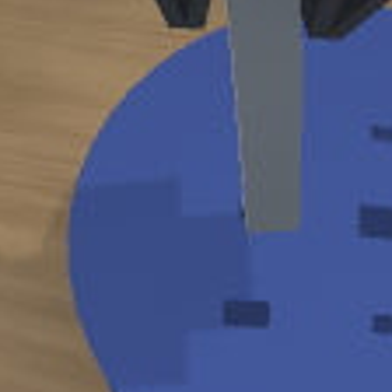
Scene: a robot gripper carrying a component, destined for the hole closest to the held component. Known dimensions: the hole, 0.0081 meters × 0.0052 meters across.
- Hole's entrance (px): (246, 312)
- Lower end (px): (271, 218)
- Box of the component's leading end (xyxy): [243, 203, 300, 234]
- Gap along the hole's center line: 28.9 mm
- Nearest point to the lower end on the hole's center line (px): (244, 229)
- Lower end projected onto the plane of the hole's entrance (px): (269, 303)

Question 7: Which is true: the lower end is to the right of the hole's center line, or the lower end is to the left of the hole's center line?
Right

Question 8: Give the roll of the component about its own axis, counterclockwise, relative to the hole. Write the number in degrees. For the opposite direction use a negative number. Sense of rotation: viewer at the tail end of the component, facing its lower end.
9

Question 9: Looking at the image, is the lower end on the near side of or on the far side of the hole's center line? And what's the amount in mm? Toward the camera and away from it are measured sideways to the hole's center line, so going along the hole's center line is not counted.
Far side, 1.9 mm

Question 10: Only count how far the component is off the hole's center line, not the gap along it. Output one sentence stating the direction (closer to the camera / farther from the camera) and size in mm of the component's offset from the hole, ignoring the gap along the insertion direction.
The component is 1.9 mm farther from the camera.

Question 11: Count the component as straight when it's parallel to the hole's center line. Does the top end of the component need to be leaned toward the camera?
Yes

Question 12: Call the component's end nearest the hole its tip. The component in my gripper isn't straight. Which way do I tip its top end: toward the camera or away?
Toward the camera.
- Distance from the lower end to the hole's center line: 4.5 mm
